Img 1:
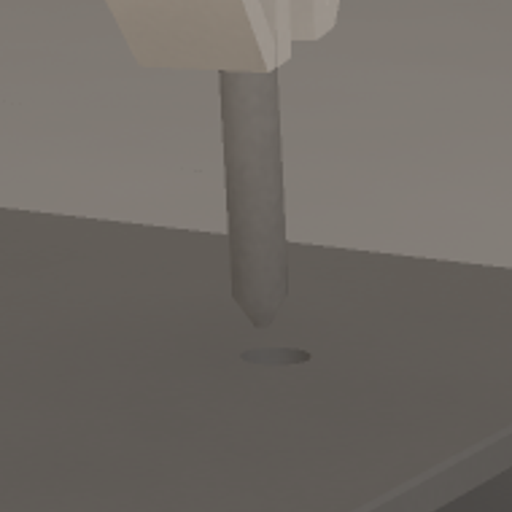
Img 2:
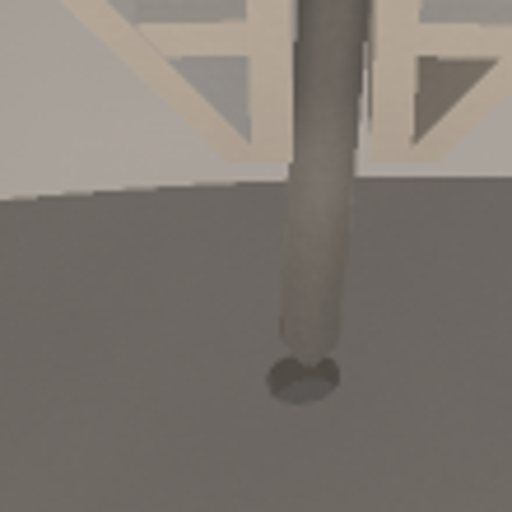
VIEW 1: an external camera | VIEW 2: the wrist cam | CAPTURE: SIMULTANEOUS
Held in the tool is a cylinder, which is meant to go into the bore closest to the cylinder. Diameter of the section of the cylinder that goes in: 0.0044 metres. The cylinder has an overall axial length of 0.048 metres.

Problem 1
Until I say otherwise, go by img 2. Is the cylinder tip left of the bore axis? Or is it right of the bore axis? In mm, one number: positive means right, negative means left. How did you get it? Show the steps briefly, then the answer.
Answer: Bottom at (308, 360), bore at (303, 378)
Gap along the axis ≈ 2.6 mm
Pushed straight in, it lands at (313, 384)
Its miss has a component of 9.0 px right
Scale that way ≈ 13.51 px/mm
Offset = 9.0 / 13.51 = 0.7 mm
So: 0.7

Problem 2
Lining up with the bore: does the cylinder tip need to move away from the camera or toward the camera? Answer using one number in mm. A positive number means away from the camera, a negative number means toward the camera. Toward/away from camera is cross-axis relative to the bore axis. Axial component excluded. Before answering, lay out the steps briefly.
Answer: Img 2: bottom at (308, 360), bore at (303, 378)
Img 1: bottom at (262, 324), bore at (275, 356)
Let g be the gap along the axis, d the offset away from img 2's camera, and s the offset to the right in img 2
s ≈ 0.7 mm
In img 2 it looks 1.2 mm out along the axis: 0.72 g + 0.69 d = 1.2
In img 1 it looks 2.4 mm out along the axis: 0.97 g - 0.06 d - 0.23 s = 2.4
Solving: g = 2.6 mm, d = -1.0 mm
So: 1.0

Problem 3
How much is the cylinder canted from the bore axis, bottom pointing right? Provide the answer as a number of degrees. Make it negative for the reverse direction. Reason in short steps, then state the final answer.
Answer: Bottom at (308, 360)
30 mm back along its center line: (331, 19)
If it were straight, that would be at (240, 27)
The difference has a component of 91.1 px right
At about 16.46 px/mm, that's 91.1 / 16.46 = 5.5 mm
Its tail end leans asin(5.5 / 30) = 11° that way, so its bottom points left
So: -11
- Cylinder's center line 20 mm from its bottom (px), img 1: (248, 81)
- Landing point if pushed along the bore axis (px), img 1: (262, 357)
